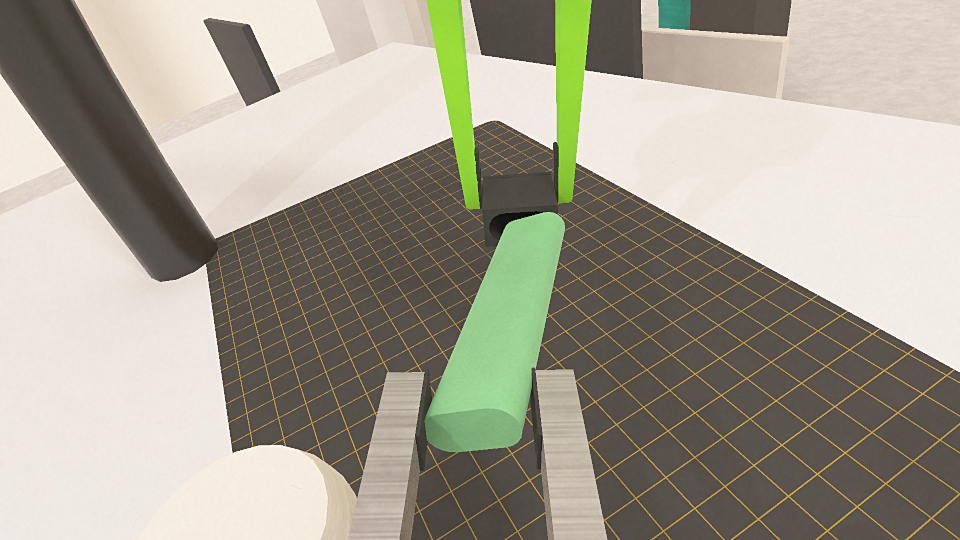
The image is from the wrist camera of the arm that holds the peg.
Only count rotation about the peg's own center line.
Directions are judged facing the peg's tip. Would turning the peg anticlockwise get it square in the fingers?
yes

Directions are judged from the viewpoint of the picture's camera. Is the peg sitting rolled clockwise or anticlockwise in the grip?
anticlockwise

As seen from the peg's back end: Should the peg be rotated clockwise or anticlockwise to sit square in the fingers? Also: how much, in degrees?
clockwise, 20°

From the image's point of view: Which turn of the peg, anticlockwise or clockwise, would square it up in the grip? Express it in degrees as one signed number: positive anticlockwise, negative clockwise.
-20
